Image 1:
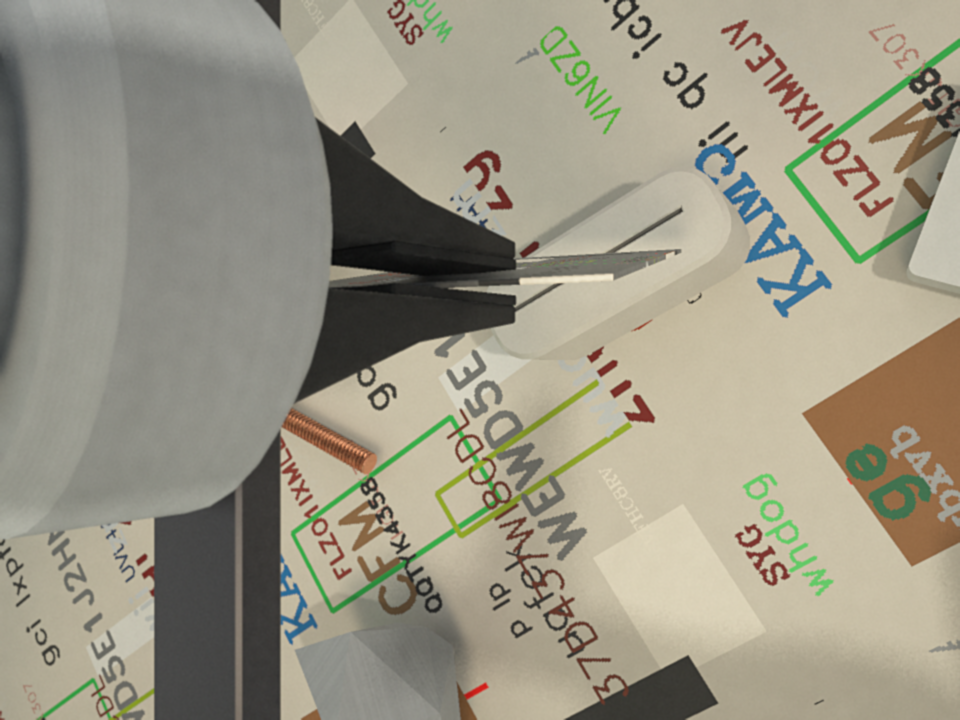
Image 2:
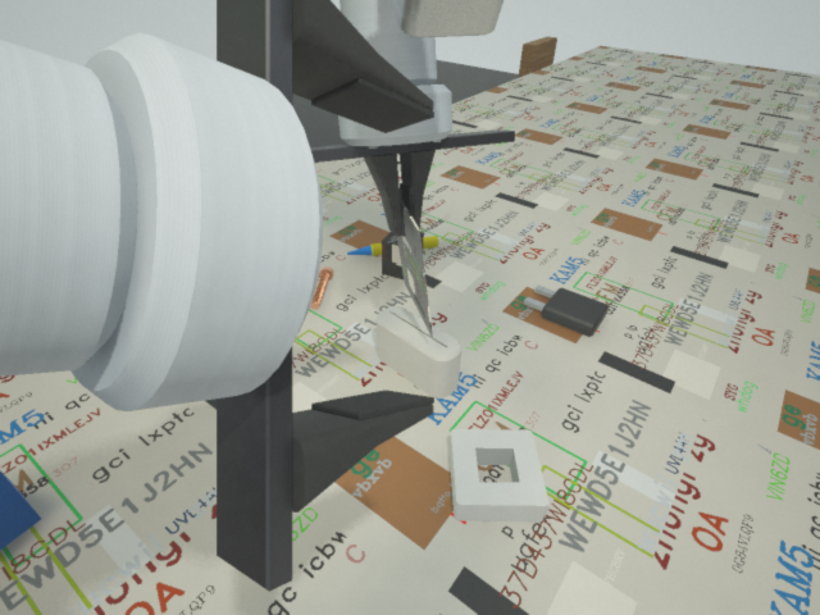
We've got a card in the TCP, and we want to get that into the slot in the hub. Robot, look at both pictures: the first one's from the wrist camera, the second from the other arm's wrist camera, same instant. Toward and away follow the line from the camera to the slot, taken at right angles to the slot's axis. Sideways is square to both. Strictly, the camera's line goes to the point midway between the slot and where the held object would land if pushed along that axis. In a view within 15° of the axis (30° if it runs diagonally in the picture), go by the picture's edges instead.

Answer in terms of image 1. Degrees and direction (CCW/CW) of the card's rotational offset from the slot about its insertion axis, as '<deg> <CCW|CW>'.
28 CW
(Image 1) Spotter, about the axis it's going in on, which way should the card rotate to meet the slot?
Counterclockwise
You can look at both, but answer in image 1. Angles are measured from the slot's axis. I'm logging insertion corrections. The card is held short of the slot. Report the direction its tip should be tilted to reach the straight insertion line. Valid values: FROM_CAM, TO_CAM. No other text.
TO_CAM
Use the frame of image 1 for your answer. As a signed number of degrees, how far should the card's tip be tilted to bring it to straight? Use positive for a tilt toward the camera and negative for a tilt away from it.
+9°
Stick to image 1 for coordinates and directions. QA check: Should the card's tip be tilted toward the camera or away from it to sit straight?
The tip should be tilted 9° toward the camera.
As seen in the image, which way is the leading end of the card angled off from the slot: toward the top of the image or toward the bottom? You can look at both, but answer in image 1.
top
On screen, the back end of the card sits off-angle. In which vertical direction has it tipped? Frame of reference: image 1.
Down
